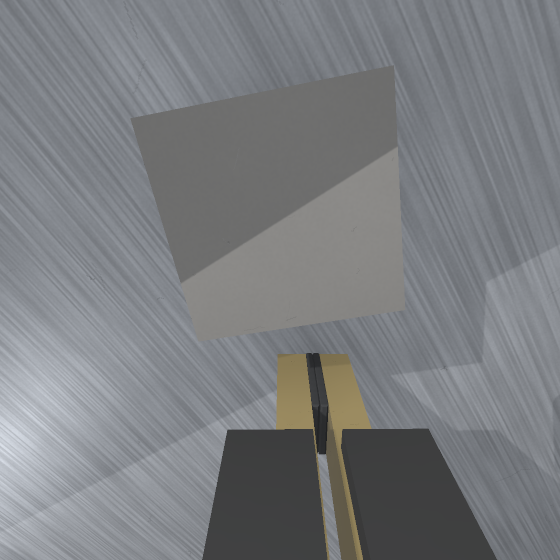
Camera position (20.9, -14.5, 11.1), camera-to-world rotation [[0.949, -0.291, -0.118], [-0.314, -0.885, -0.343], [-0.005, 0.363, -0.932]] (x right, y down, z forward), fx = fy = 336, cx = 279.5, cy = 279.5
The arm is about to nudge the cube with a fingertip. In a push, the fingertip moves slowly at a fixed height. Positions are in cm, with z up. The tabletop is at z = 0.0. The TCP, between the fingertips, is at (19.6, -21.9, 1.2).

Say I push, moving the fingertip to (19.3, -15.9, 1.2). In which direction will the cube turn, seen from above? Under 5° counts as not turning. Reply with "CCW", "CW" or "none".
CW
